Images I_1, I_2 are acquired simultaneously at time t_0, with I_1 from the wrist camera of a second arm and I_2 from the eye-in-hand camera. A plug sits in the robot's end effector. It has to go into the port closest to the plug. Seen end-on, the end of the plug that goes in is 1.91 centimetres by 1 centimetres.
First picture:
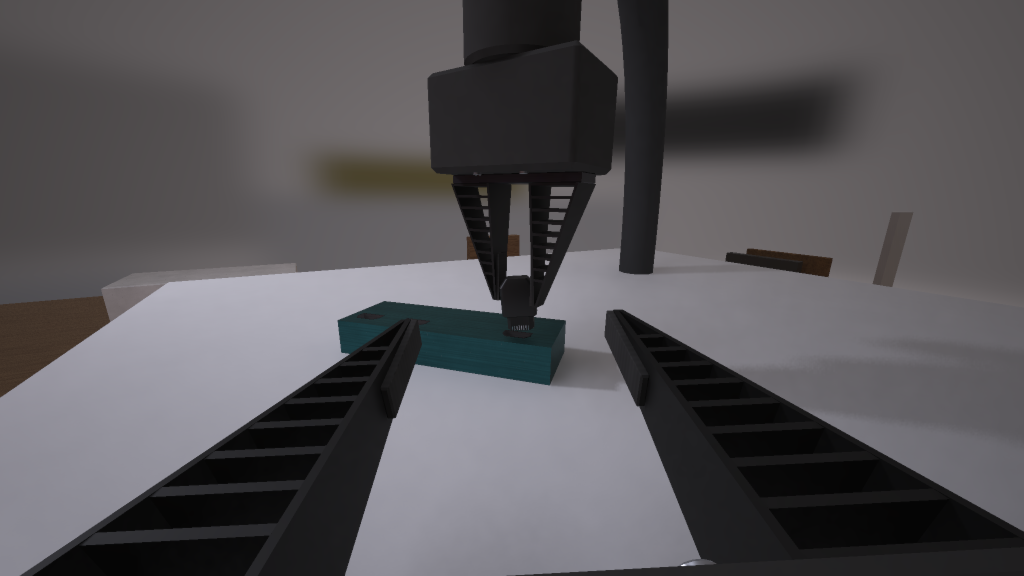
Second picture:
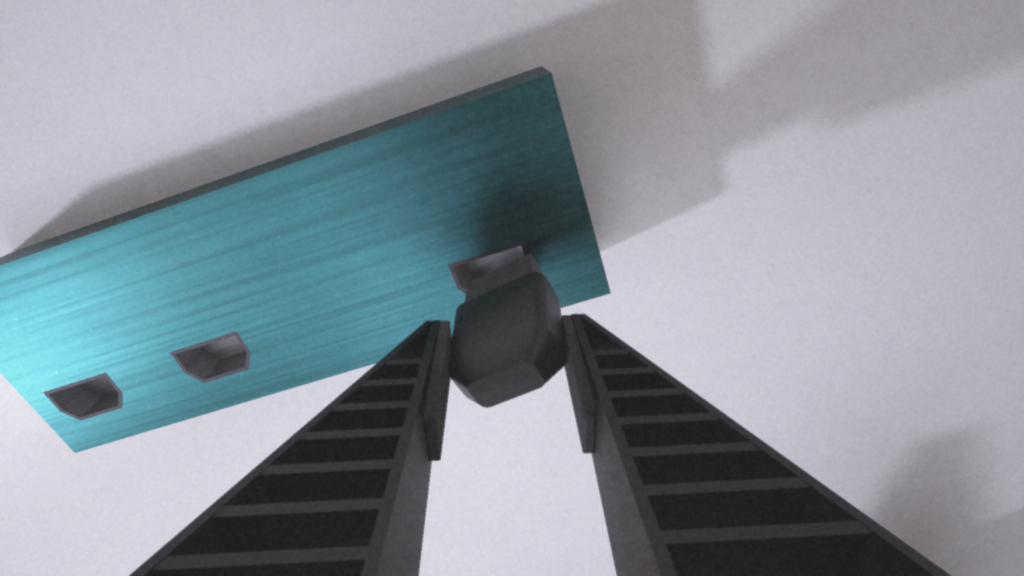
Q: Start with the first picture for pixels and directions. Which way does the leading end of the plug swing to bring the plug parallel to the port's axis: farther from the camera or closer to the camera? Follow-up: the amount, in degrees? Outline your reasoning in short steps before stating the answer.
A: If it were straight, the plug would be seen about 70° from end-on
It's seen about 65° from end-on
Its tail end leans 70 - 65 = 5° closer to the camera, so its leading end points farther from the camera
So: 5° closer
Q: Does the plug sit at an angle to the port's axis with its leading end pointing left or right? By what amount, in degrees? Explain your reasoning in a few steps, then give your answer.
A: Leading end at (521, 327)
30 mm back along its center line: (517, 289)
If it were straight, that would be at (522, 287)
The difference has a component of 4.3 px left
At about 1.41 px/mm, that's 4.3 / 1.41 = 3.0 mm
Its tail end leans asin(3.0 / 30) = 6° that way, so its leading end points right
So: 6° right
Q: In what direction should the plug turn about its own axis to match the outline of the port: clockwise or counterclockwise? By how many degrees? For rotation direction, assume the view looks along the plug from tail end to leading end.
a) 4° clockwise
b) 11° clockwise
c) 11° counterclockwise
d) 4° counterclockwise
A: b
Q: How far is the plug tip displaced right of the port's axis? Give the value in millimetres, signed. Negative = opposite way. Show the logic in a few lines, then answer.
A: Leading end at (521, 327), port at (516, 334)
Gap along the axis ≈ 6.1 mm
Pushed straight in, it lands at (521, 335)
Its miss has a component of 4.4 px right
Scale that way ≈ 1.35 px/mm
Offset = 4.4 / 1.35 = 3.3 mm
So: 3.3
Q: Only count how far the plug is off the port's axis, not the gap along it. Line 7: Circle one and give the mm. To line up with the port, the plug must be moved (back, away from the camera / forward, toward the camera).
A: Back, away from the camera, 2.2 mm
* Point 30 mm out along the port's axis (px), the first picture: (517, 295)
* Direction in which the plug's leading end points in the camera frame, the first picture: [0.09, 0.94, 0.34]
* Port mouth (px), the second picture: (493, 272)
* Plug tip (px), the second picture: (507, 282)
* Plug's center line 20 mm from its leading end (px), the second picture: (507, 328)
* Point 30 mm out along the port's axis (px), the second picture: (493, 328)
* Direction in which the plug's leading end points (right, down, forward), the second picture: [0.00, -0.55, 0.83]
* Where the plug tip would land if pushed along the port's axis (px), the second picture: (507, 272)
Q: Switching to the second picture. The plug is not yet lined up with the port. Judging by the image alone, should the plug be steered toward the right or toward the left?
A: Toward the left
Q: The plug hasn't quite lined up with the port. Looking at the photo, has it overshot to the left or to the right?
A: It has overshot to the right.
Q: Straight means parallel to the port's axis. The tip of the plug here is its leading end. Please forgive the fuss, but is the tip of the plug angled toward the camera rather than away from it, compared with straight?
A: Yes
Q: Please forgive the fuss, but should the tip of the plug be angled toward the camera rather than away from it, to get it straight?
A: No
